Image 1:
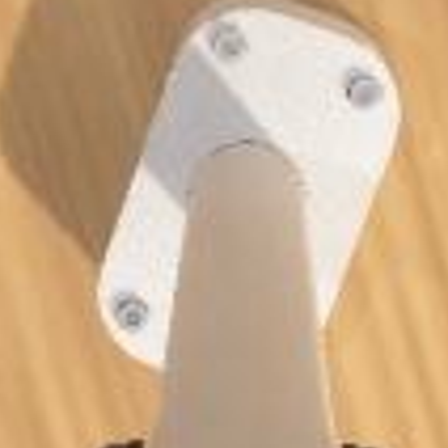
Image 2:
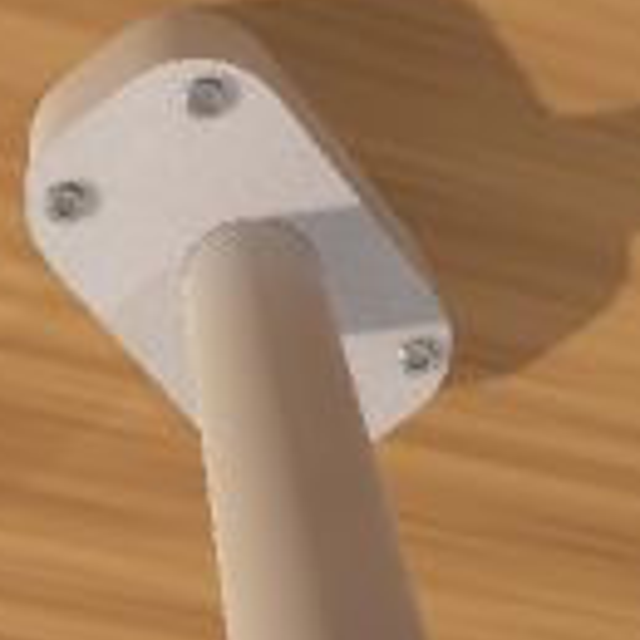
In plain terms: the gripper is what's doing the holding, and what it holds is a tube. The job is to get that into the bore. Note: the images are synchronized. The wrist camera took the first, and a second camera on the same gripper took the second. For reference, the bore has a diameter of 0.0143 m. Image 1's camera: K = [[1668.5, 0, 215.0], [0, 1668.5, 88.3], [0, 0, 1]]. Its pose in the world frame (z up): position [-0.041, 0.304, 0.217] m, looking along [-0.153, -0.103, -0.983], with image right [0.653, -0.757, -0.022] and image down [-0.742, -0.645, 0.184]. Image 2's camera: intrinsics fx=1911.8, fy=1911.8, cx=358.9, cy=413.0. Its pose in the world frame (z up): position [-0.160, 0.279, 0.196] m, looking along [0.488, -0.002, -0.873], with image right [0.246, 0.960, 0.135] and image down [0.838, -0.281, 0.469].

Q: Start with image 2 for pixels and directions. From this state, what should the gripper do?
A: It's lined up and straight, so guide it straight in.
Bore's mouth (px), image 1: (247, 199)
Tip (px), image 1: (247, 199)
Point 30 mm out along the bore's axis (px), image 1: (246, 270)
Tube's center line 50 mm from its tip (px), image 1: (245, 334)
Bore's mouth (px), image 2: (252, 284)
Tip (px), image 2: (252, 284)
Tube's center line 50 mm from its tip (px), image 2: (307, 547)
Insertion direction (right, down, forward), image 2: [-0.13, -0.47, 0.87]
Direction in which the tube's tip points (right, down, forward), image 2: [-0.13, -0.47, 0.87]
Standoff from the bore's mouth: 0 mm
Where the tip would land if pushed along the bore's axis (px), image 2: (252, 283)
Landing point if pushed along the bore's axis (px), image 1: (247, 199)
